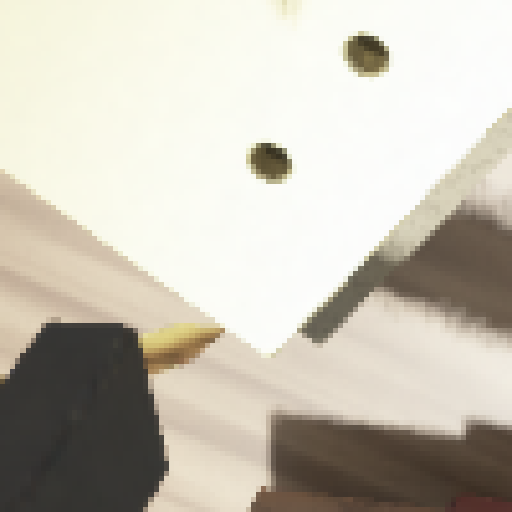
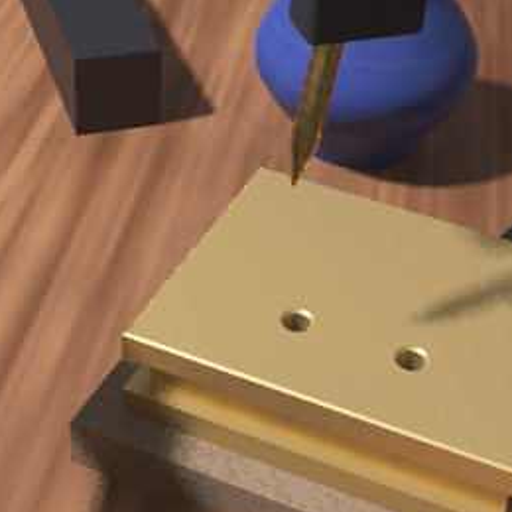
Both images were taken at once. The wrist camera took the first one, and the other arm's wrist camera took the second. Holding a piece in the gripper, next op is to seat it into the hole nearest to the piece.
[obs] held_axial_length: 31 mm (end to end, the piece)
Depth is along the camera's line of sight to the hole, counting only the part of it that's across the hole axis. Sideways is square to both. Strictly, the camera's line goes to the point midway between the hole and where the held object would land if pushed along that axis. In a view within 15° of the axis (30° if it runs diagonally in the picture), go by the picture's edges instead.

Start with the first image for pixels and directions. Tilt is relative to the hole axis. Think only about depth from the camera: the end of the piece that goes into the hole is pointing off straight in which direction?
Away from the camera
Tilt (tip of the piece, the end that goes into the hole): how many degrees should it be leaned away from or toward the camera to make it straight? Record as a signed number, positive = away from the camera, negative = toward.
-5°
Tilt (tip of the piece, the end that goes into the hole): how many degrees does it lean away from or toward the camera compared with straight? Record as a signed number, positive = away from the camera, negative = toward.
5°
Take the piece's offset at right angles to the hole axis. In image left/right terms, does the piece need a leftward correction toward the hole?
Yes
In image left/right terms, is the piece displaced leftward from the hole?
No
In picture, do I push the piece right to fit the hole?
No
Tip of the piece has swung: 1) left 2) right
2
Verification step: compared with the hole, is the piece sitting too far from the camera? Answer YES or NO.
YES
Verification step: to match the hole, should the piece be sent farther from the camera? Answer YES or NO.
NO
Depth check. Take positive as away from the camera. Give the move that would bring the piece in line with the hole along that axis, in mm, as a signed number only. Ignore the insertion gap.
-1.5
